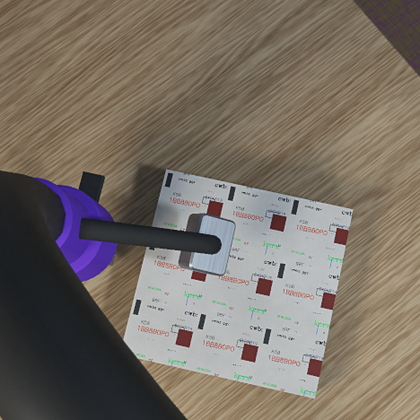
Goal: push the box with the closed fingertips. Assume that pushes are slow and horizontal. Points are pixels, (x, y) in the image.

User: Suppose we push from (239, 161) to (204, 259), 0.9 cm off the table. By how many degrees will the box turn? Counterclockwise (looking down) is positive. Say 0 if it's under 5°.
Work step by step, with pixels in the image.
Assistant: In the image, it goes mostly down.
The center of mass is at (239, 282).
The push's line passes left of the center of mass.
Pushing down, left of the center of mass, turns it counterclockwise.
Answer: 18
